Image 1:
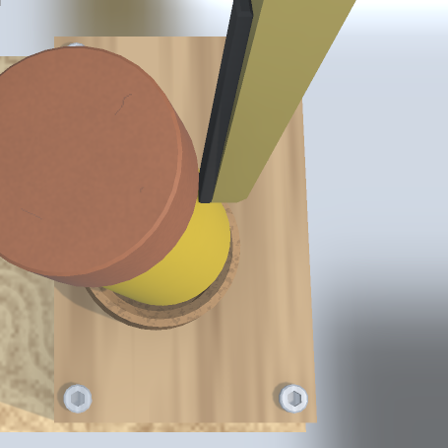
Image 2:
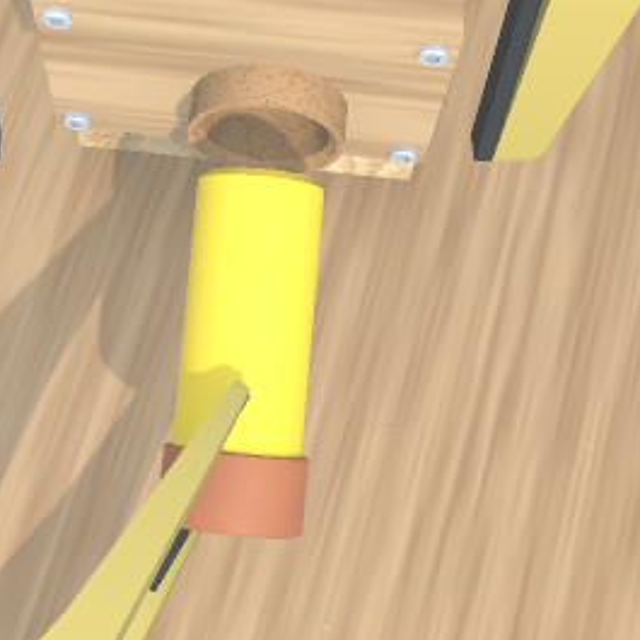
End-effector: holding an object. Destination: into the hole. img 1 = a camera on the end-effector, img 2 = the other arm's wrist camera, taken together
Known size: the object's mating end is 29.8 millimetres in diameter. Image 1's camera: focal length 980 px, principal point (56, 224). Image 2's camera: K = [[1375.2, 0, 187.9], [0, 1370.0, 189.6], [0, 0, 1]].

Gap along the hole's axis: 9.8 mm
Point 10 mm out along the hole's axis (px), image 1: (163, 237)
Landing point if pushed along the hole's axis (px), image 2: (265, 140)
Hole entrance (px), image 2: (265, 140)
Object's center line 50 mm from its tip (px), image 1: (113, 197)
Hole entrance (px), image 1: (158, 244)
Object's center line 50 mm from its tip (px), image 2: (241, 390)
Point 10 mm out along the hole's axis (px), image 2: (261, 178)
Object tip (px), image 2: (261, 177)
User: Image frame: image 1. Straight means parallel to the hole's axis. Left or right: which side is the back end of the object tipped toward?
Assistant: Left
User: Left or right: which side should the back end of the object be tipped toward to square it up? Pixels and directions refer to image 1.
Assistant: Right
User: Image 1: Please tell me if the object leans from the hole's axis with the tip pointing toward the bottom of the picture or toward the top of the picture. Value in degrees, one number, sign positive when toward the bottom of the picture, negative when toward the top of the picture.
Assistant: -1
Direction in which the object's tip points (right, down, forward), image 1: [0.28, 0.15, 0.95]
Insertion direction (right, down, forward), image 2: [0.12, -0.91, 0.41]
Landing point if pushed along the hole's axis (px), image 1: (158, 245)
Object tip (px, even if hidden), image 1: (163, 238)
